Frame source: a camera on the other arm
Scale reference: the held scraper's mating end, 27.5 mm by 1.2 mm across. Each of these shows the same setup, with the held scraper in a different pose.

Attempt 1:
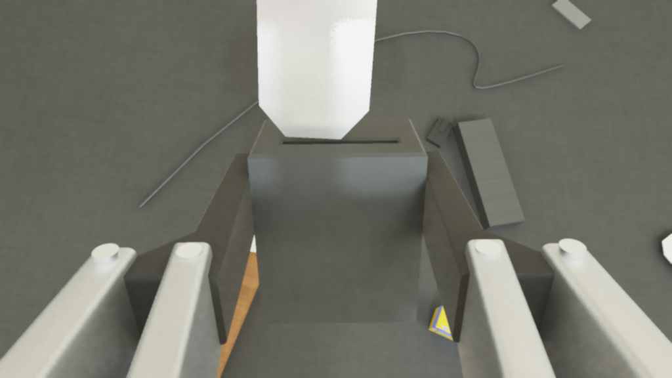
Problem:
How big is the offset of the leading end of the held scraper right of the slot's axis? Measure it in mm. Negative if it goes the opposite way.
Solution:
-6.9

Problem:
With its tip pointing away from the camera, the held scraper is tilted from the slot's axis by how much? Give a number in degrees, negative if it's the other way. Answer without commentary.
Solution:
-0.1

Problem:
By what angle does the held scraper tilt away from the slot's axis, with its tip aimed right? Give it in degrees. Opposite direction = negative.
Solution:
-3.2

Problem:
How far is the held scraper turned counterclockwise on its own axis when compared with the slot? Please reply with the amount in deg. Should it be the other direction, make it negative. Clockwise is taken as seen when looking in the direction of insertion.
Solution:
-1.3
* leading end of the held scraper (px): (313, 137)
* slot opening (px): (340, 140)
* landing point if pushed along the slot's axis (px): (313, 139)

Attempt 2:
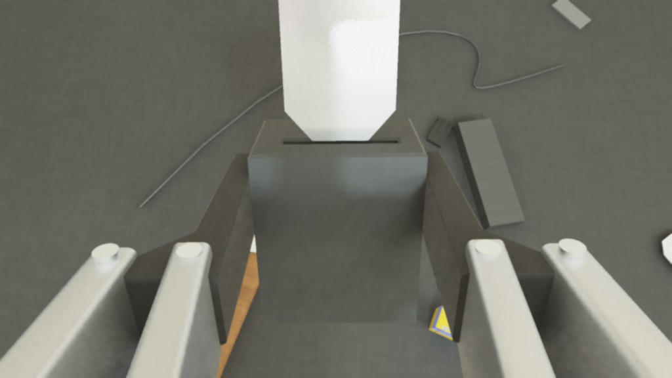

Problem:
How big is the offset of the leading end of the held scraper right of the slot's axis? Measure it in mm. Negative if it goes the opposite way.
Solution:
0.0

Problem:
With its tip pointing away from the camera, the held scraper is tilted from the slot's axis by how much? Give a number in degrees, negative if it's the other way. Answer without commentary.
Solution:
0.0

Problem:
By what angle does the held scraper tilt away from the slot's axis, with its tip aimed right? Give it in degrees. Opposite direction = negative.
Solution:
0.0

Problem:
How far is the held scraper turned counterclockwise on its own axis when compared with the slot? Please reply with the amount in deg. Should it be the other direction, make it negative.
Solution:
0.0
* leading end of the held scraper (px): (340, 140)
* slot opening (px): (340, 140)
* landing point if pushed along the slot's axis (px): (340, 140)

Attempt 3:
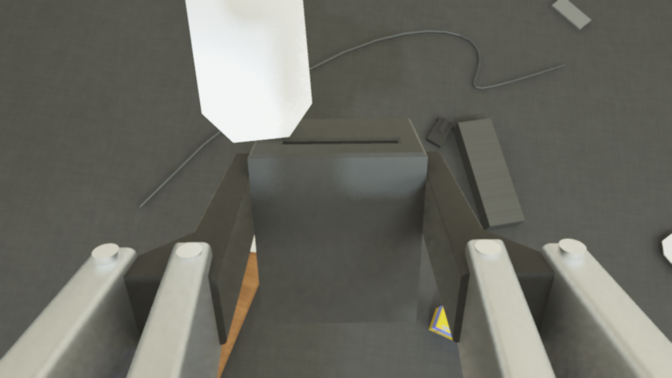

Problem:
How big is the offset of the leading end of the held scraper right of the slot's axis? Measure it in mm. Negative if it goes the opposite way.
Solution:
-20.2

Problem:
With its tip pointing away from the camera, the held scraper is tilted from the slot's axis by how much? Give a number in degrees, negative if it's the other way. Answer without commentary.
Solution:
-10.1

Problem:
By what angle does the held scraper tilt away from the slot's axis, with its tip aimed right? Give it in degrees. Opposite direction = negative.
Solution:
3.0

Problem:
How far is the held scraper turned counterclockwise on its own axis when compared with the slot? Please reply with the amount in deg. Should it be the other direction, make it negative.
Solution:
10.3
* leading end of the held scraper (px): (261, 139)
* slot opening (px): (340, 140)
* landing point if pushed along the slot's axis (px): (261, 140)

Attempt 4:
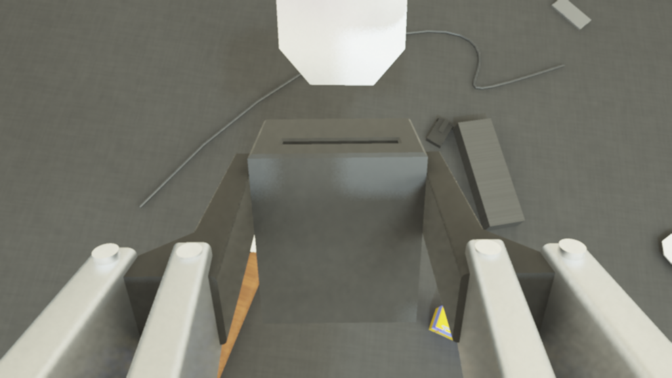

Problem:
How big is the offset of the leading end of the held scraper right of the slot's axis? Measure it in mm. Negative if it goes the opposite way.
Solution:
0.5

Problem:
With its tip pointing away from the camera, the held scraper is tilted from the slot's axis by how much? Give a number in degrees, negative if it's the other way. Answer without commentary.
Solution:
0.0

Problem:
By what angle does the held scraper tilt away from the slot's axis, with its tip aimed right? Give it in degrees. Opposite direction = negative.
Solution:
0.0

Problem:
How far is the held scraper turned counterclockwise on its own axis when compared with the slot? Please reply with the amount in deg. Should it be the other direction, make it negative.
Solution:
-5.4
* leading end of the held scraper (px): (341, 84)
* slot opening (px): (340, 140)
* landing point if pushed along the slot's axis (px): (342, 153)

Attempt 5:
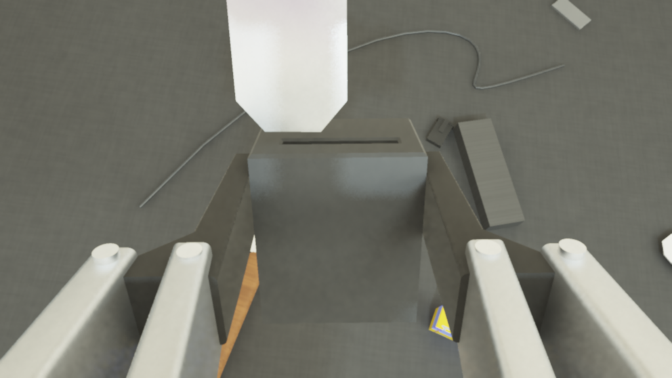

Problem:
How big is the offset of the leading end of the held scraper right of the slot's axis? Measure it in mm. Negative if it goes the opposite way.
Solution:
-12.0

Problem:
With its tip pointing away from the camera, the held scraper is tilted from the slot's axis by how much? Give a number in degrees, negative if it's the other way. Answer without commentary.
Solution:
-1.3

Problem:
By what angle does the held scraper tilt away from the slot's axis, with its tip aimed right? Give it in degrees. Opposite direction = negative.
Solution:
0.0

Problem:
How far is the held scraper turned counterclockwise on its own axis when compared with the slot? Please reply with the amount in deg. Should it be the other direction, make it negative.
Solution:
-3.1
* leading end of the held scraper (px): (293, 131)
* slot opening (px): (340, 140)
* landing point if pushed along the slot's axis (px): (293, 141)
